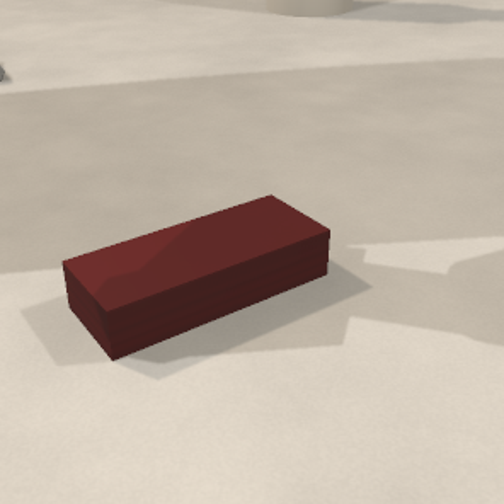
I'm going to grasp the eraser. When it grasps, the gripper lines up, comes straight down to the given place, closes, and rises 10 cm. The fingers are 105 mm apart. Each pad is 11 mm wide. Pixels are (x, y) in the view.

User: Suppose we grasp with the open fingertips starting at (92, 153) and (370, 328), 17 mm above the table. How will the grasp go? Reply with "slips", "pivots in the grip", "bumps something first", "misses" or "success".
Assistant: misses
